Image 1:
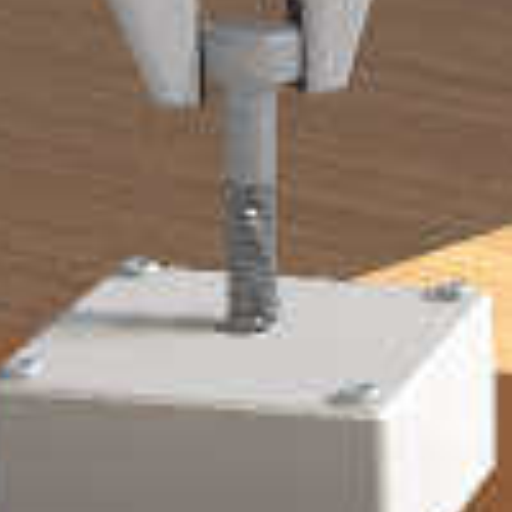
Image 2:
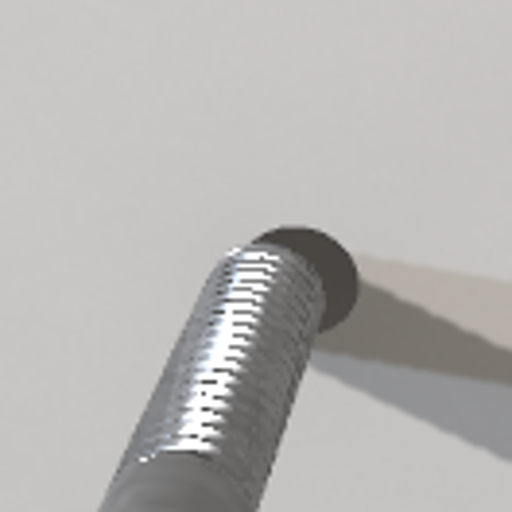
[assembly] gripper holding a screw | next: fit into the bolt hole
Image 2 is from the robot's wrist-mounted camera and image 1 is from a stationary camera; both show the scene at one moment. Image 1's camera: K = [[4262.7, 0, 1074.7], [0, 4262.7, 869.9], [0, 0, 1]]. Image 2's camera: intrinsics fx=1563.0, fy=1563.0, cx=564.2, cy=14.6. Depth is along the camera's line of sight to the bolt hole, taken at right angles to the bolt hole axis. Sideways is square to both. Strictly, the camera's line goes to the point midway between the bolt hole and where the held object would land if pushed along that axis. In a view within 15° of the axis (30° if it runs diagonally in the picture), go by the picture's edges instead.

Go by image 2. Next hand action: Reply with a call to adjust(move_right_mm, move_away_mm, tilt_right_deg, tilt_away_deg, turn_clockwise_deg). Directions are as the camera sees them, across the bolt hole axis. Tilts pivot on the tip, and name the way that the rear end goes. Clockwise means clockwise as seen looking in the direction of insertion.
adjust(1.7, -1.3, 1, 0, 0)
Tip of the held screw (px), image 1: [252, 323]
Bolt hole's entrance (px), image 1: [241, 327]
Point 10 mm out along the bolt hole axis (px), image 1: [239, 264]
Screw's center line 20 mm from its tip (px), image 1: [250, 196]
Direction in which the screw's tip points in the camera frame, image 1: [-0.06, 0.92, 0.38]
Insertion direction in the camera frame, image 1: [-0.04, 0.92, 0.40]
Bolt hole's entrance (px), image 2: [297, 281]
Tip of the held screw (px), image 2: [267, 292]
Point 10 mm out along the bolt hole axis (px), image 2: [270, 364]
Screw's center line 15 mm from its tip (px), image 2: [214, 425]
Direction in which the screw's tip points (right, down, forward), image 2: [0.02, -0.34, 0.94]
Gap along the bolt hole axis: 0.2 mm
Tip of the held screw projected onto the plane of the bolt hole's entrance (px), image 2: [267, 290]
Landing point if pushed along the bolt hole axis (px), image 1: [252, 324]
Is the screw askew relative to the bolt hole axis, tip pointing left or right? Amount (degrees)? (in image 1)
1 deg left
